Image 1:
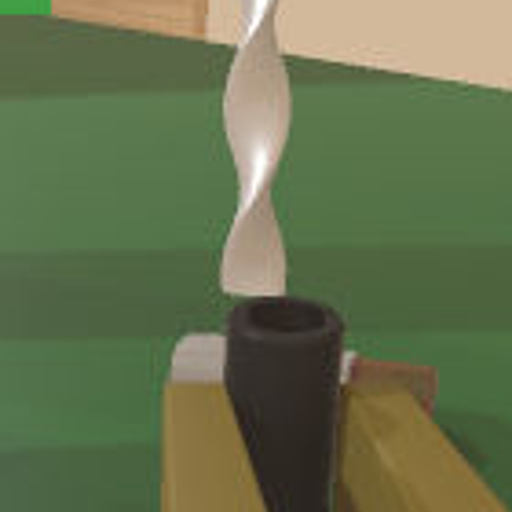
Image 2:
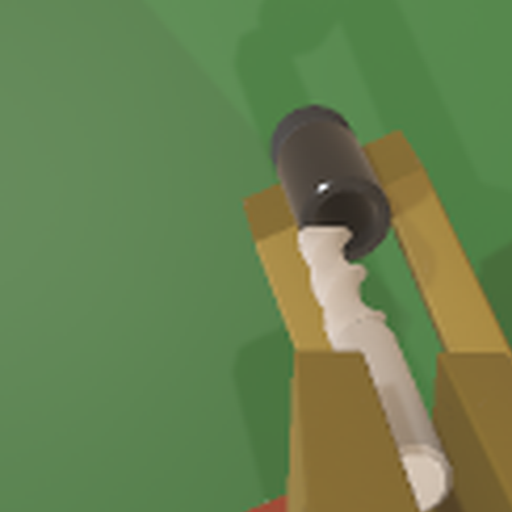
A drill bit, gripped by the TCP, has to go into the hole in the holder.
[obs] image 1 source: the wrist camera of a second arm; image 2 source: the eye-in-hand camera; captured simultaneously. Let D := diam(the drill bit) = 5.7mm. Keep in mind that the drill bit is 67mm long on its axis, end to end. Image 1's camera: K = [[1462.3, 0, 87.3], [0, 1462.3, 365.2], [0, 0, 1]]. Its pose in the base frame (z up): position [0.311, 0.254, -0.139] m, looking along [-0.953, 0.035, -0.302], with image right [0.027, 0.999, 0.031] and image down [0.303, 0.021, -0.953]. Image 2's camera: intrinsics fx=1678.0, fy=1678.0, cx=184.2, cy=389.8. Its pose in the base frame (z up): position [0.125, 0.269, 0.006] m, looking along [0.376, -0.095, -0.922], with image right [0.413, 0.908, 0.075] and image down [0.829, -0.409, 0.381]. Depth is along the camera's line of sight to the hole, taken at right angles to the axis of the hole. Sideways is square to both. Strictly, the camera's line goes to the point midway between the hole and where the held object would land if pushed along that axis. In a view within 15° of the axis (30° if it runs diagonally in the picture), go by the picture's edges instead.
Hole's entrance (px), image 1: [285, 316]
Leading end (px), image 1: [252, 292]
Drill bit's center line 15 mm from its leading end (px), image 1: [256, 120]
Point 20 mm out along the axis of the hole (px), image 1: [300, 93]
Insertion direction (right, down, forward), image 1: [-0.01, 0.91, 0.42]
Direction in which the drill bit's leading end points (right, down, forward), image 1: [0.01, 0.97, 0.26]
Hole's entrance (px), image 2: [346, 221]
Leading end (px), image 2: [323, 236]
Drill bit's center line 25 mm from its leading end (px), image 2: [349, 306]
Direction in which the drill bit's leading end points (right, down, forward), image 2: [-0.02, -0.36, 0.93]
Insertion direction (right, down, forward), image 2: [-0.10, -0.49, 0.86]
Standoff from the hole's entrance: 2.1 mm
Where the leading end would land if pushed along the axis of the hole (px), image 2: [320, 229]
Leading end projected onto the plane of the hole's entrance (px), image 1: [251, 314]
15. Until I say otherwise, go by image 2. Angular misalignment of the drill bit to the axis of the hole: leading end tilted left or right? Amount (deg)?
0.5 degrees right
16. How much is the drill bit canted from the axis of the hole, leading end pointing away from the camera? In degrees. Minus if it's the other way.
9.8
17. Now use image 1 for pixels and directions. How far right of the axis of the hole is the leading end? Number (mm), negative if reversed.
-3.0
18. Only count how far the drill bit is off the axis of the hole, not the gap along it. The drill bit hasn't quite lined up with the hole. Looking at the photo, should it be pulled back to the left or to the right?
It should be pulled back to the right.
